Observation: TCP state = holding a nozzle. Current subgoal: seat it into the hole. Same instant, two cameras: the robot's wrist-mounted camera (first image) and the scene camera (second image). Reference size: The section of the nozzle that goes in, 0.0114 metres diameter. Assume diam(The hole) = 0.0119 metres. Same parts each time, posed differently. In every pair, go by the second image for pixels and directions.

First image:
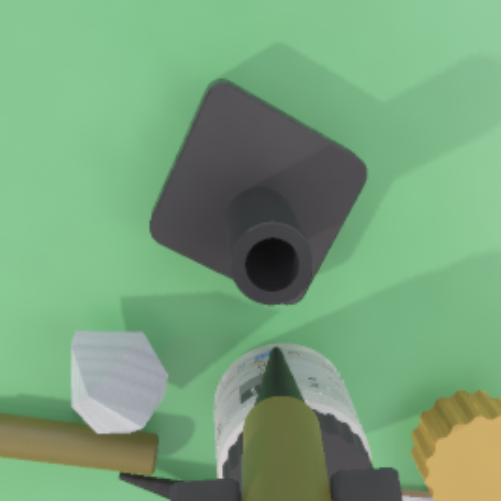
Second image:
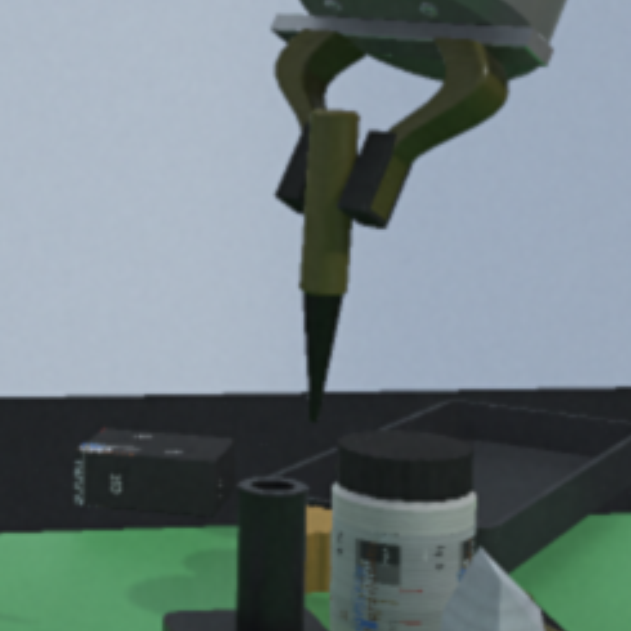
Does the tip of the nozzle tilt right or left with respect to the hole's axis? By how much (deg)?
Left, 3°
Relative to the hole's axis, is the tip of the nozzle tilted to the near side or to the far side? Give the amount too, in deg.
Far side, 2°
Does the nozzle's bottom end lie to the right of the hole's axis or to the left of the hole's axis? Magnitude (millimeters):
Right, 10.6 mm
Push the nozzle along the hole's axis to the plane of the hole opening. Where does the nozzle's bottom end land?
x=312, y=478

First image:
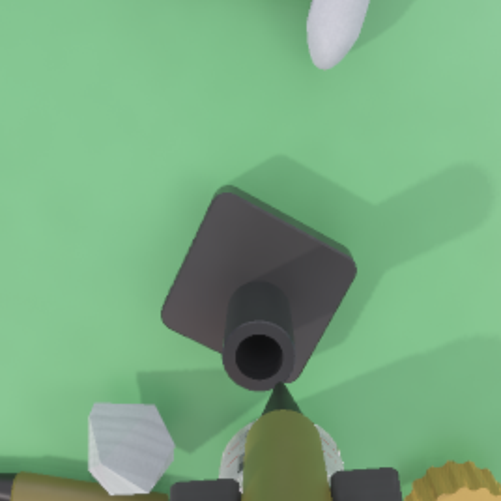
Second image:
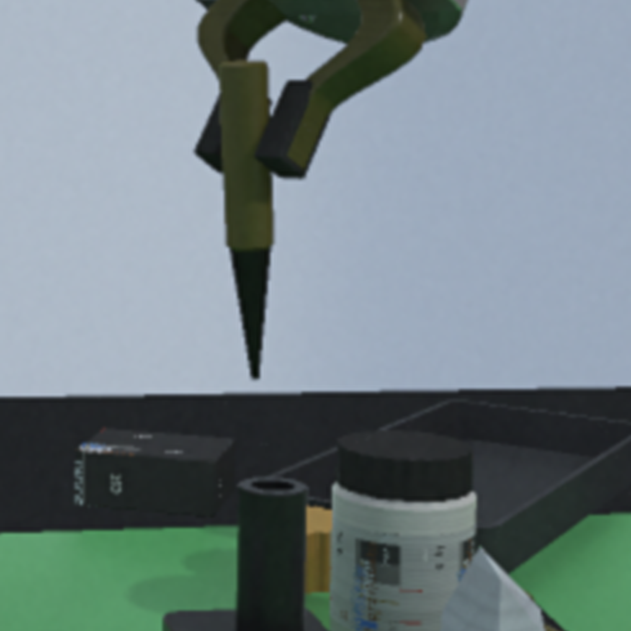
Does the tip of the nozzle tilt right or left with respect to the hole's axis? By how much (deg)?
Right, 3°
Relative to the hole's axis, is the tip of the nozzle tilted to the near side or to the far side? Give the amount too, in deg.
Far side, 4°
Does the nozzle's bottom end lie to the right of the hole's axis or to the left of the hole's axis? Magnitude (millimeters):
Left, 5.4 mm
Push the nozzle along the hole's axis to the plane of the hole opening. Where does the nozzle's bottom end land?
x=252, y=483

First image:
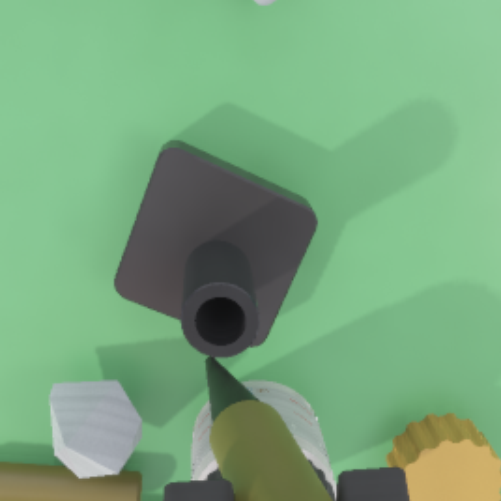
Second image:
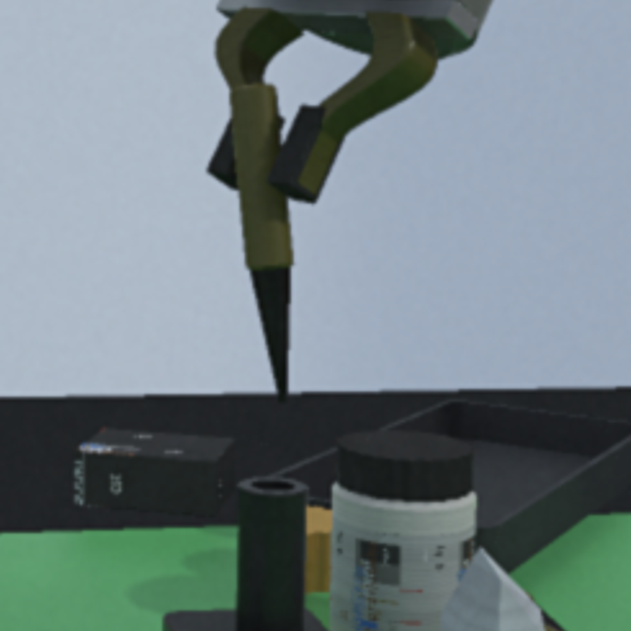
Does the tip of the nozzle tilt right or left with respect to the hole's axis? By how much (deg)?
Right, 7°
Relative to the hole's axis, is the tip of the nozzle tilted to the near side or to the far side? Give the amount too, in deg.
Near side, 7°
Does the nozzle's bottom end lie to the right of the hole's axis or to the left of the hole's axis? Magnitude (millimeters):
Right, 2.3 mm
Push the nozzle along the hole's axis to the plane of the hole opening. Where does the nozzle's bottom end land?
x=281, y=487

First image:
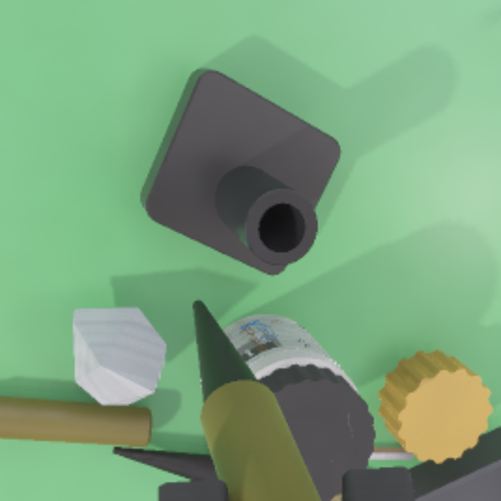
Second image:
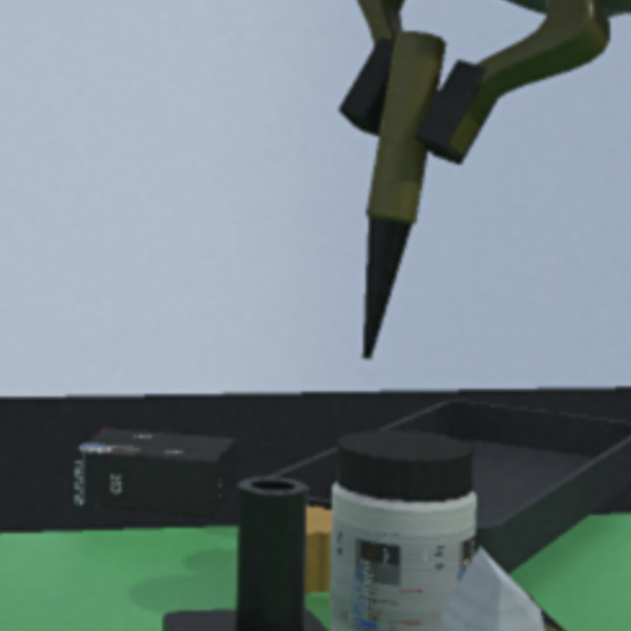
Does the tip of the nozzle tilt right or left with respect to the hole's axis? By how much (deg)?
Left, 9°
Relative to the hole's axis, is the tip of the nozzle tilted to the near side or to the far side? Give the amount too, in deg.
Near side, 10°
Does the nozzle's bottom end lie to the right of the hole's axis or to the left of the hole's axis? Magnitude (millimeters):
Right, 23.6 mm
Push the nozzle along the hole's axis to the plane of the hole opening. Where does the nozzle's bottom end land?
x=363, y=504

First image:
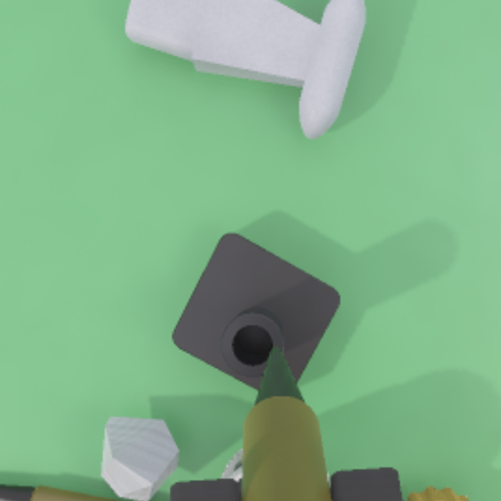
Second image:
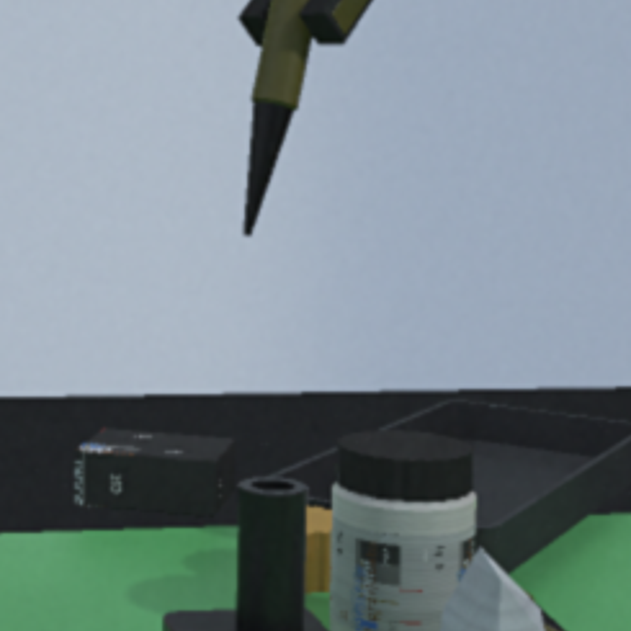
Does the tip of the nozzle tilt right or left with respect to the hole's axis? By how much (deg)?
Left, 10°
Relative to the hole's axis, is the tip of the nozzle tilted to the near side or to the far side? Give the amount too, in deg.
Near side, 12°
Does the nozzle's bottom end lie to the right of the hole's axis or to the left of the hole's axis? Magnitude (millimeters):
Left, 8.4 mm
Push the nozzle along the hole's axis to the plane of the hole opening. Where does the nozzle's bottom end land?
x=241, y=482

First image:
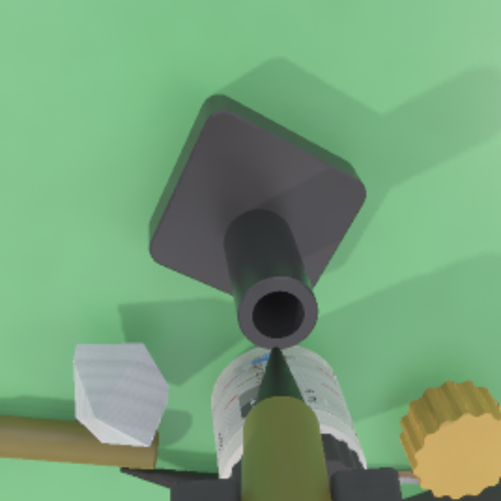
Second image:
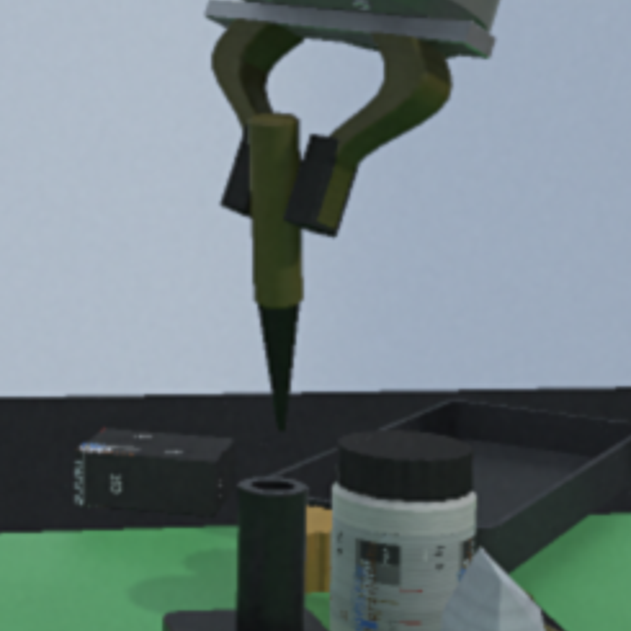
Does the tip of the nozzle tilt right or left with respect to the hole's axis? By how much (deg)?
Right, 3°
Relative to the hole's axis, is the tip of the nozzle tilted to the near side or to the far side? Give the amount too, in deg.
Far side, 10°
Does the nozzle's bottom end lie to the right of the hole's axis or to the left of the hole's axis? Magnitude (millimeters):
Right, 2.0 mm
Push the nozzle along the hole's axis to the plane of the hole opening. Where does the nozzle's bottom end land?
x=280, y=487
